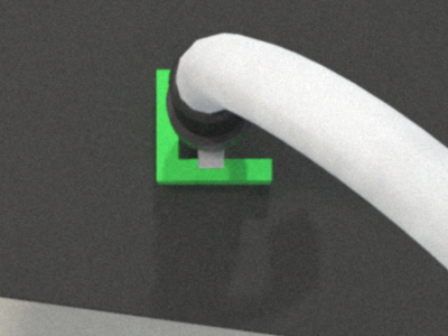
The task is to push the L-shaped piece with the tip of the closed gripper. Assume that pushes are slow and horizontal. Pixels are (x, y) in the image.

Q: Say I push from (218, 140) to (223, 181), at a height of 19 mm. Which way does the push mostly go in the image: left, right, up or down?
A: down

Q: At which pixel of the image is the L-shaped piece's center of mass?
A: (194, 148)

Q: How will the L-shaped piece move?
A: It slides, and turns clockwise by about 10° (seen from above).
